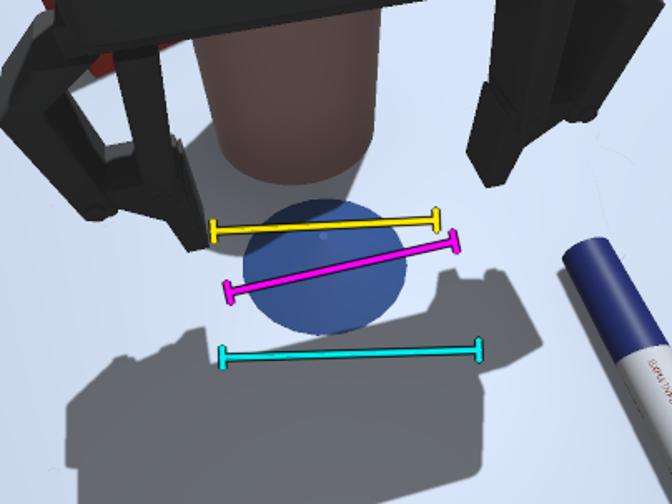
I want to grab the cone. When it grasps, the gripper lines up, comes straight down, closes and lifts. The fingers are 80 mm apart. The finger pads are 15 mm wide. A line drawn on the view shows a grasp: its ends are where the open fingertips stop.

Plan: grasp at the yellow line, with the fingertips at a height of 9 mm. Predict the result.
It slips out of the fingers as they lift.
